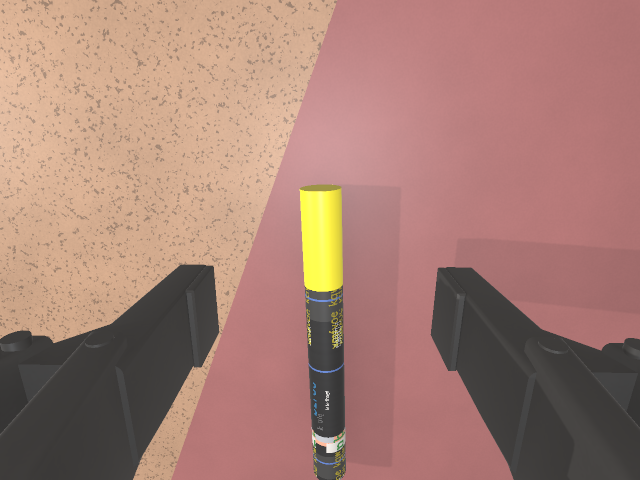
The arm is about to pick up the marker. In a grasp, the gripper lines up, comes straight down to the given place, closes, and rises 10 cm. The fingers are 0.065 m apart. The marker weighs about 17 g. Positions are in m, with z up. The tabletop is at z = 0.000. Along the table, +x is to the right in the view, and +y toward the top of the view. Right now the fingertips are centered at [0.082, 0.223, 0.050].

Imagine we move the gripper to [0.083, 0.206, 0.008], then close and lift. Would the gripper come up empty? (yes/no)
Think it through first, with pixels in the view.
Open fingertips: [251, 292] and [405, 293]
Their height above the table: 0.008 m
Way in: clear.
The fingers overlap it by 0.008 m from their tips.
Width at the pads: 0.015 m
Once gripped, the pads press on it about 5° from head-on.
Weight: about 17 g
Center of mass: [325, 345], 0.026 m horizontally from the middle of where it's gripped
The pads can hold that.
Answer: no
